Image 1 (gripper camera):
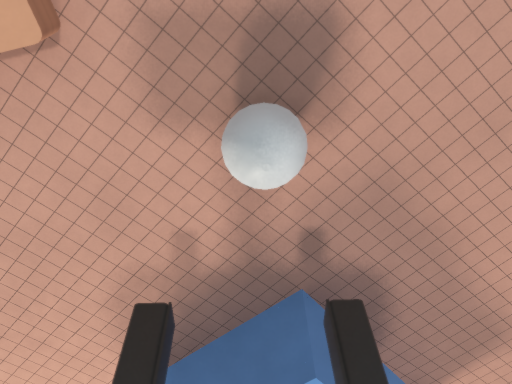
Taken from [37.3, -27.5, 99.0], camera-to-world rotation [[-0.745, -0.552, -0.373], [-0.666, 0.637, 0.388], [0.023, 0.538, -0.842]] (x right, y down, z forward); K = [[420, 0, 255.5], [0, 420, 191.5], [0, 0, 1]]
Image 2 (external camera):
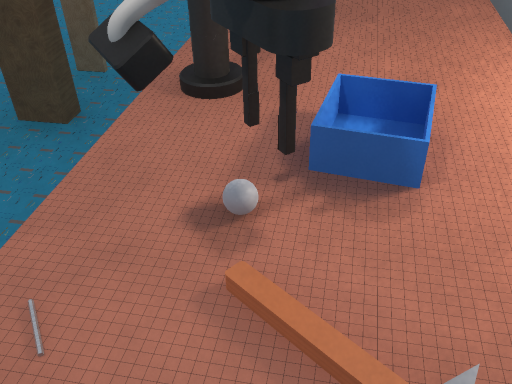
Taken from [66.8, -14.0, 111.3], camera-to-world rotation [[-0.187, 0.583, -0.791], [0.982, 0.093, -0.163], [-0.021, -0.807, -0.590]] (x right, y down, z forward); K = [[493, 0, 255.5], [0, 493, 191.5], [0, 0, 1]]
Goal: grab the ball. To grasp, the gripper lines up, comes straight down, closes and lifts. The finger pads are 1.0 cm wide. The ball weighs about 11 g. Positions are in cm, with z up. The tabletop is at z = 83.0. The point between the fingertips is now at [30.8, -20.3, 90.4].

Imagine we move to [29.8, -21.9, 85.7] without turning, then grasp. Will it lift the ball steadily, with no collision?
No

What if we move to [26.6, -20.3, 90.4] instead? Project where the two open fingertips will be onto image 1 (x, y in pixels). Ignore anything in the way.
[277, 370] and [411, 367]

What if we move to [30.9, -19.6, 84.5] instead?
[181, 212] and [288, 210]

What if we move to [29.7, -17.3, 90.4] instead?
[147, 375] and [282, 372]

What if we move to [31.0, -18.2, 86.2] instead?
[153, 256] and [266, 254]

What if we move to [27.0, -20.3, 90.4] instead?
[268, 365] and [403, 362]

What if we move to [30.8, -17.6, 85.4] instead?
[152, 254] and [259, 252]

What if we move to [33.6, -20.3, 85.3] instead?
[131, 174] and [252, 173]
